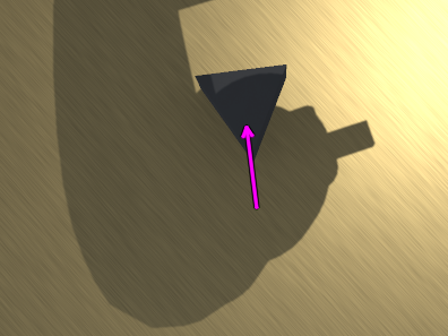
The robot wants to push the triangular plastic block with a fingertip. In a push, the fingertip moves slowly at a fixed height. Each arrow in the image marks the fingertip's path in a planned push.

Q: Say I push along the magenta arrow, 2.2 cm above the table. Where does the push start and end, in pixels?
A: From (256, 207) to (246, 127)

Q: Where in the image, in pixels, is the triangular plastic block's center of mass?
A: (245, 104)

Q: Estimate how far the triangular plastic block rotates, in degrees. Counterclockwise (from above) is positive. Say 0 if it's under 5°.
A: 0
